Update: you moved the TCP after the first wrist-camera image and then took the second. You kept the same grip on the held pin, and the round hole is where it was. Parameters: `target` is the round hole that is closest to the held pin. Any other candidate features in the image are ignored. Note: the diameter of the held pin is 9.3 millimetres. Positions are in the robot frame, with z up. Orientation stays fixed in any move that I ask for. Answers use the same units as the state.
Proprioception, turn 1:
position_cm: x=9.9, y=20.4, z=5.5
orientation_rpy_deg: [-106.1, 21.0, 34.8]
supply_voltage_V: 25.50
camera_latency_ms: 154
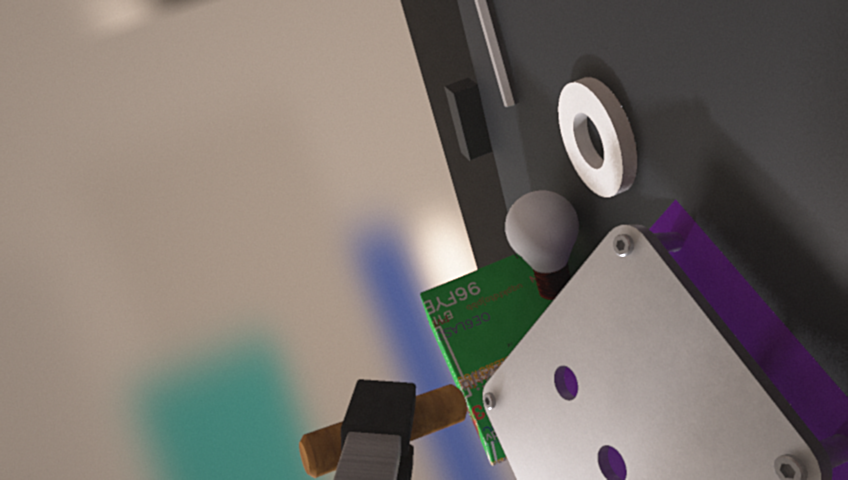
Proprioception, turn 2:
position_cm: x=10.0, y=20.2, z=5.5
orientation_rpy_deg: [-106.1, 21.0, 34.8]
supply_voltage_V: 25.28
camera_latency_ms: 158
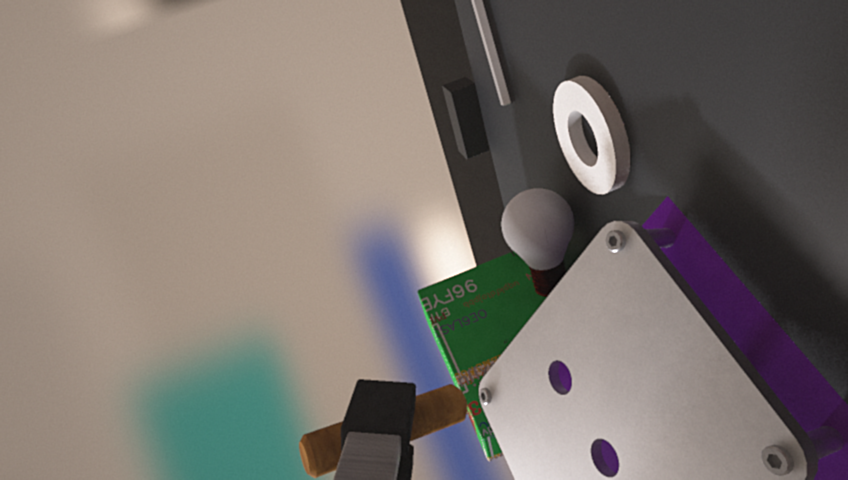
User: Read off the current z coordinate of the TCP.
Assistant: 5.5 cm
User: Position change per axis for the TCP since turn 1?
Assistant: x=0.1, y=-0.2, z=0.0
